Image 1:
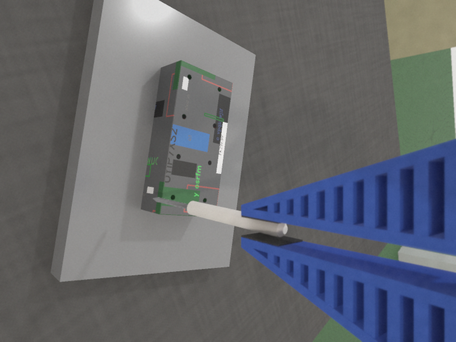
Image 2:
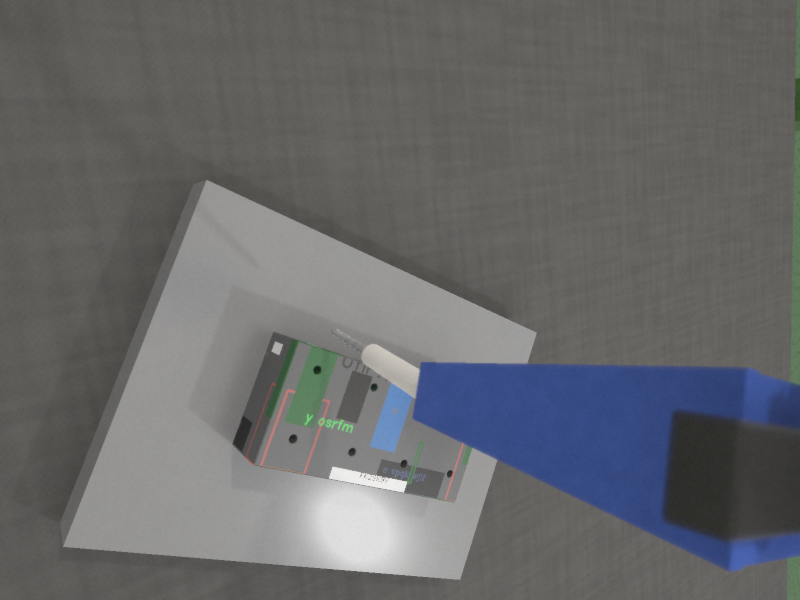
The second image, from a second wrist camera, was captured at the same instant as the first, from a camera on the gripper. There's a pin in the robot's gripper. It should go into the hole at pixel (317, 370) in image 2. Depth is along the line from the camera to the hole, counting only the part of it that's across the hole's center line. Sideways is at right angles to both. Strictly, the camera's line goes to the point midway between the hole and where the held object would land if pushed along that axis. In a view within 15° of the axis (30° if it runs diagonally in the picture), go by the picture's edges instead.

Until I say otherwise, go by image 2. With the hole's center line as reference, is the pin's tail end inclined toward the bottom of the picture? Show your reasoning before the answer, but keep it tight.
Leading end at (330, 329)
50 mm back along its center line: (399, 372)
If it were straight, that would be at (411, 353)
The difference has a component of 22.3 px toward the bottom of the picture
At about 3.63 px/mm, that's 22.3 / 3.63 = 6.1 mm
Its tail end leans asin(6.1 / 50) = 7° that way, so its leading end points toward the top of the picture
Answer: Yes

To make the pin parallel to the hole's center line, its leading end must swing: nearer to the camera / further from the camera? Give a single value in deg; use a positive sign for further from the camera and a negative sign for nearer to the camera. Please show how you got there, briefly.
If it were straight, the pin would be seen about 28° from end-on
It's seen about 26° from end-on
Its tail end leans 28 - 26 = 2° nearer to the camera, so its leading end points further from the camera
Answer: -2
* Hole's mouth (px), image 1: (173, 197)
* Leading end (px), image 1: (152, 198)
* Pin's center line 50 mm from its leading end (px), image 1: (216, 213)
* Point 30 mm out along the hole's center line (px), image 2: (359, 388)
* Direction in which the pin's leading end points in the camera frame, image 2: [-0.48, -0.19, 0.85]
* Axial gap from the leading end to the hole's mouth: 2.2 mm
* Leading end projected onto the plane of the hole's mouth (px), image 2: (328, 328)
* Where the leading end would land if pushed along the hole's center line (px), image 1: (151, 198)

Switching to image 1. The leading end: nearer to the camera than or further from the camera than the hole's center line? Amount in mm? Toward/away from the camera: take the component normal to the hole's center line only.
Nearer, 14.8 mm

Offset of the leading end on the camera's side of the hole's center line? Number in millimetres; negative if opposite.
14.8
